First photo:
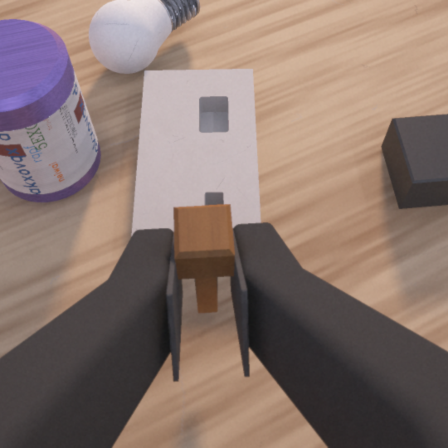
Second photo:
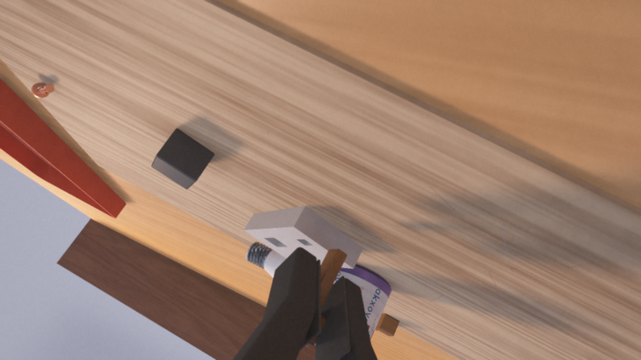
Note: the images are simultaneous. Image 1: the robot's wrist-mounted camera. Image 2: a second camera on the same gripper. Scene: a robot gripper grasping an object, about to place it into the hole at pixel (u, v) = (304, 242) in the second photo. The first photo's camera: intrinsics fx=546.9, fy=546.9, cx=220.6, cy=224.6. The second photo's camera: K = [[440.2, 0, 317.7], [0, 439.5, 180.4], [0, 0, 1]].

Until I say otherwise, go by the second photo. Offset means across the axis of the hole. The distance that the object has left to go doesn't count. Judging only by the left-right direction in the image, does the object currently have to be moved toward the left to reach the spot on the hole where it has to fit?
Yes
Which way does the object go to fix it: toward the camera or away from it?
Away from the camera, 26 mm.
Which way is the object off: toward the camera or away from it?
Toward the camera, 26 mm.
